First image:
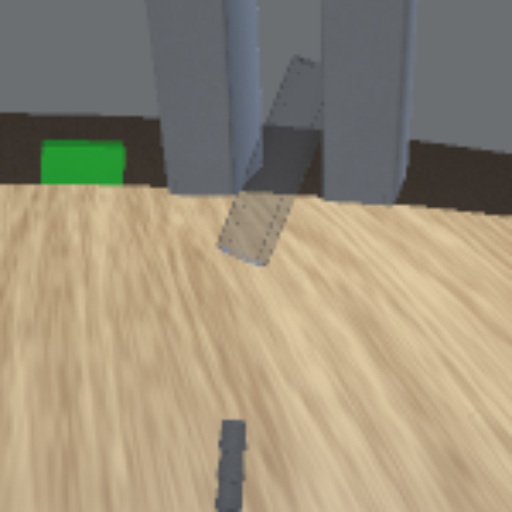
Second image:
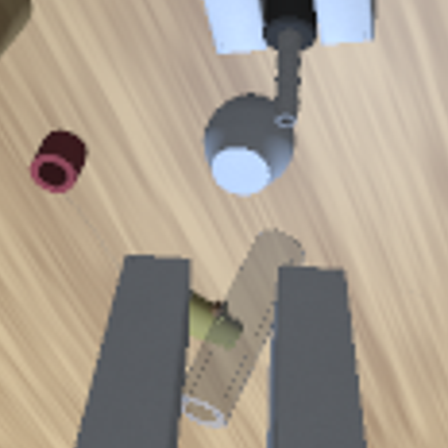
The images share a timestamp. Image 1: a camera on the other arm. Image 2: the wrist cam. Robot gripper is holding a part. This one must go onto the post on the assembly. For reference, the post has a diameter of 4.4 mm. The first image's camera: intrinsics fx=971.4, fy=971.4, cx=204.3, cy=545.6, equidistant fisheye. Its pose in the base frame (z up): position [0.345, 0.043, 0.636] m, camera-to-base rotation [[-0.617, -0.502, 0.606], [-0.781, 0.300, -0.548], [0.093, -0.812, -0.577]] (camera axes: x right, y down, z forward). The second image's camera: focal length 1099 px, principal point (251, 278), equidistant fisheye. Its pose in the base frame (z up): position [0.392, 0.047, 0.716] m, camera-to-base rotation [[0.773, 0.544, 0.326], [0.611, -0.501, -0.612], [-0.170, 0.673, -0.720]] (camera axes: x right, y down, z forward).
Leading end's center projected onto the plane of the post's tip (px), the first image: (231, 422)
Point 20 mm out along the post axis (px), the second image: (281, 223)
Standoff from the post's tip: 25 mm
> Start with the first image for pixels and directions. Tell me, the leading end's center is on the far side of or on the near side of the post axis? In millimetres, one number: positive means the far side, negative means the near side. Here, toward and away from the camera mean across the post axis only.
-1
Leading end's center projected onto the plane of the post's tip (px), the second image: (287, 116)
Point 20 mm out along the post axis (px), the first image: (242, 289)
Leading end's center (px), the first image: (241, 256)
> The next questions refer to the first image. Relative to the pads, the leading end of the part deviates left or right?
Left
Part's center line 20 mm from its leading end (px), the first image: (292, 131)
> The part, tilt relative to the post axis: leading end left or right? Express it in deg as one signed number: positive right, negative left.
-18
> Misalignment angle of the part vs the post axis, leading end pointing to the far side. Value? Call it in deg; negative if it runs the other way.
9
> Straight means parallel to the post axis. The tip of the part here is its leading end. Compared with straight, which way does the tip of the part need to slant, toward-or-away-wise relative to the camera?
Toward the camera
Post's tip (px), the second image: (286, 120)
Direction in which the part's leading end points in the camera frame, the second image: [0.39, -0.77, 0.51]
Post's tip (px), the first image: (234, 420)
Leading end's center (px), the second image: (281, 246)
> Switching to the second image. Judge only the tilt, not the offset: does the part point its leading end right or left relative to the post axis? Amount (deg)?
Right, 20°
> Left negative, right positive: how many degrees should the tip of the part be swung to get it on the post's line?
-20°
